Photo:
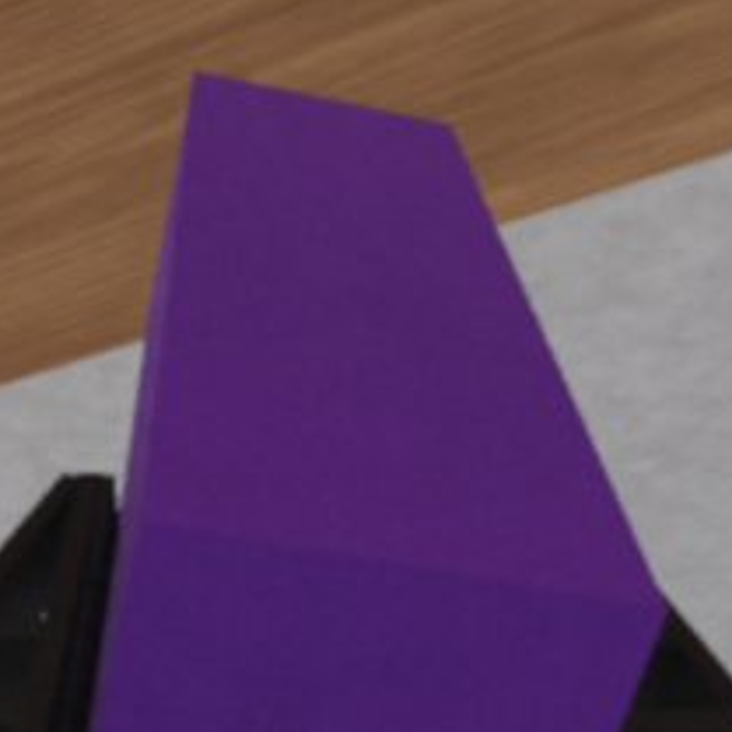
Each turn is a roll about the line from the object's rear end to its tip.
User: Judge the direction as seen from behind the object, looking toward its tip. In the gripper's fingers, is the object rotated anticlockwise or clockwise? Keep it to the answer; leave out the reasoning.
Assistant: clockwise

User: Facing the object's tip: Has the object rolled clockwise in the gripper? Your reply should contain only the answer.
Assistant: no

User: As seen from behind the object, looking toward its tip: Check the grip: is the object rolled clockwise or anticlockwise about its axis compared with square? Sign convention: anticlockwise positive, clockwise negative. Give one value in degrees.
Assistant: -12

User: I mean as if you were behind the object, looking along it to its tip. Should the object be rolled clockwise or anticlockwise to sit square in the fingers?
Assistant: anticlockwise
